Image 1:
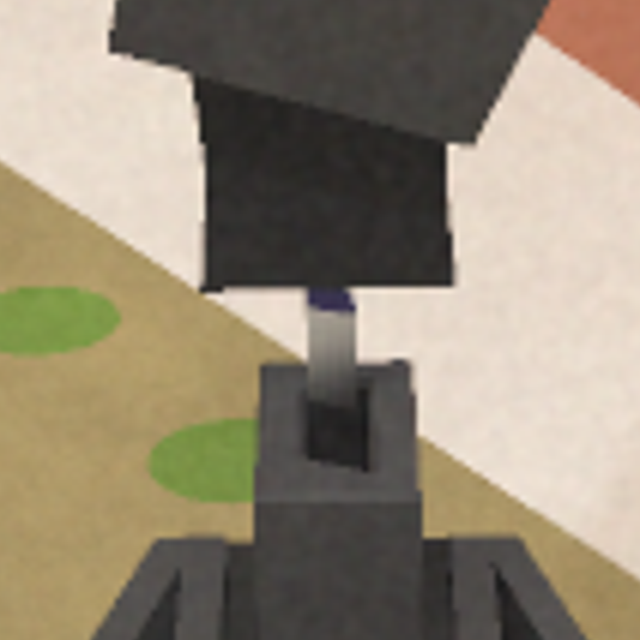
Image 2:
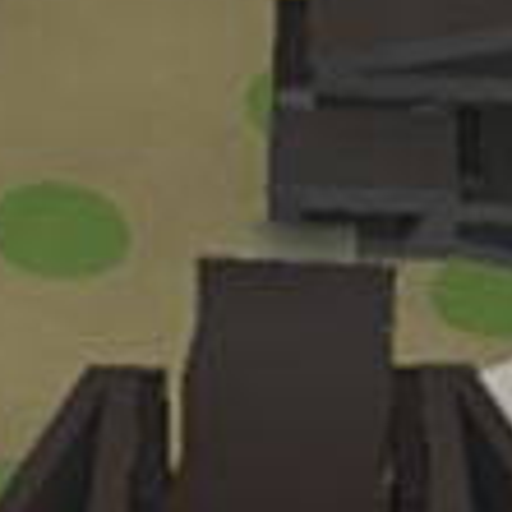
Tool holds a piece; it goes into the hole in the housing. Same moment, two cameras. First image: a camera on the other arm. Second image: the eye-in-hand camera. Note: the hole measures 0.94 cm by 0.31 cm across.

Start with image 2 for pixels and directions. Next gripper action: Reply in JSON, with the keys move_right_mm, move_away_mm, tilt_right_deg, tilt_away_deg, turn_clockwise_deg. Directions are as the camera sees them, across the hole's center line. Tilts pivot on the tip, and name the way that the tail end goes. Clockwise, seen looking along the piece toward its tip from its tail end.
{"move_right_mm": 4.5, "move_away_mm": -0.2, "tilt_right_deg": 2, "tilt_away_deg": -1, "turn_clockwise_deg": 0}
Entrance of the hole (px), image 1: (337, 423)
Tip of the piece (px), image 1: (333, 377)
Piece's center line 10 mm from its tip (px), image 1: (328, 202)
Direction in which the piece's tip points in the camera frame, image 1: [0.02, 0.92, 0.40]
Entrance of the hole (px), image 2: (361, 228)
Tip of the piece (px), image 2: (303, 231)
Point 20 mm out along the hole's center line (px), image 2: (360, 430)
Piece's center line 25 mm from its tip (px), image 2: (282, 494)
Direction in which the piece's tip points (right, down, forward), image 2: [0.05, -0.73, 0.68]
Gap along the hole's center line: 0 mm
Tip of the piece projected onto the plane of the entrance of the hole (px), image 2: (303, 229)
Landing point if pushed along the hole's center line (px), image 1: (333, 382)
